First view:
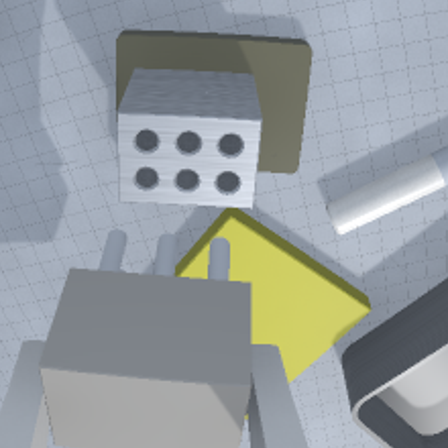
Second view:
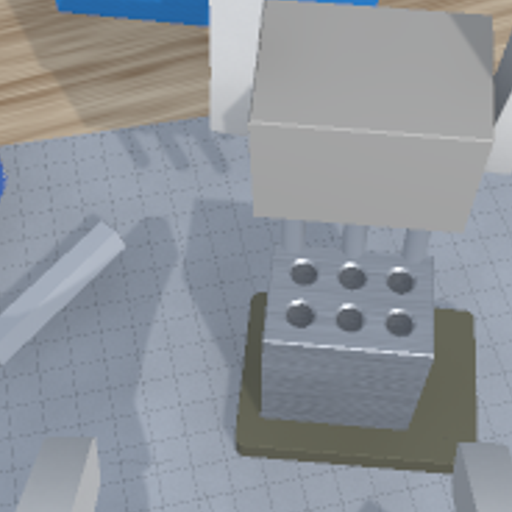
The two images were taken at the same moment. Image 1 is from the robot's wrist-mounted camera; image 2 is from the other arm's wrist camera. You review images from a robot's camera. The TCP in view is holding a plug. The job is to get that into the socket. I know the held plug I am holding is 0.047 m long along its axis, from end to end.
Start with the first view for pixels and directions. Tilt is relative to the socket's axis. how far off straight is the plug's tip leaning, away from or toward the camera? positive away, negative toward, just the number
-5°
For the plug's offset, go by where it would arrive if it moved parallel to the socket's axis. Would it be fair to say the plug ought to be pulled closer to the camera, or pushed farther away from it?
pulled
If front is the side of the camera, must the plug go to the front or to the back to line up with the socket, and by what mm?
To the front, 7.4 mm.
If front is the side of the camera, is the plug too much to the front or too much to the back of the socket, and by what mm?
Too much to the back, 7.4 mm.
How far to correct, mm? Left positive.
-2.4 mm
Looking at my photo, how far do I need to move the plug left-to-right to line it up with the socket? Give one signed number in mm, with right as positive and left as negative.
+2.4 mm
